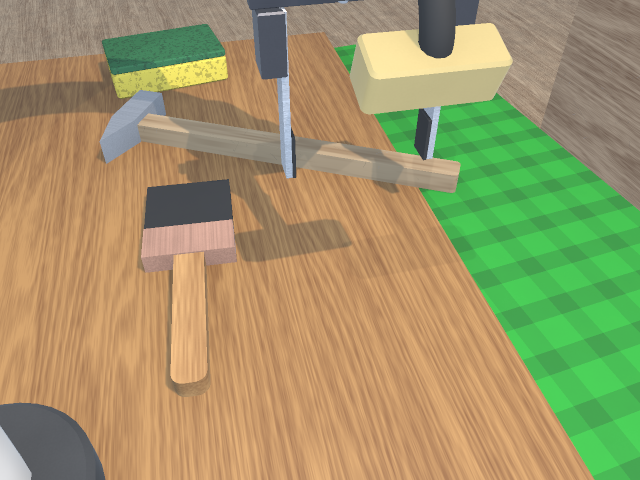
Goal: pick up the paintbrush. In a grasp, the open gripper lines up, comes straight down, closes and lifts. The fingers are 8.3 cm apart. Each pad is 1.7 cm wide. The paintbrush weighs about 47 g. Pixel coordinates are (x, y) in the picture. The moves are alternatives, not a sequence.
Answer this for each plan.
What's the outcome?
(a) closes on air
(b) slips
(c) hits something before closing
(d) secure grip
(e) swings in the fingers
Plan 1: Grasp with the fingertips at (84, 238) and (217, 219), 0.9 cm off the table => c
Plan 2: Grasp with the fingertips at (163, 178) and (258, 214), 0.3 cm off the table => b
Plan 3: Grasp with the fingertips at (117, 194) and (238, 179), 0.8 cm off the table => d
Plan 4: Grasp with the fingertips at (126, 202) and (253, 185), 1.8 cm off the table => a
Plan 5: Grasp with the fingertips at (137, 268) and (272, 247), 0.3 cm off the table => d
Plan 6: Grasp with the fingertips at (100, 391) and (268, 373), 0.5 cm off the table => d
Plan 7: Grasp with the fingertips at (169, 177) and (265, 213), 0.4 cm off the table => b
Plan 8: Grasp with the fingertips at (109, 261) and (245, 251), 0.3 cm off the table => d
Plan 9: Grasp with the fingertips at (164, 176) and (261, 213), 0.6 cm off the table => b
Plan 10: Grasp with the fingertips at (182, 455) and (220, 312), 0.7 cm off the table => c
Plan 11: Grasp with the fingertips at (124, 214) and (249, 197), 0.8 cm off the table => d
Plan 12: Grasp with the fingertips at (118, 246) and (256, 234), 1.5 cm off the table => a
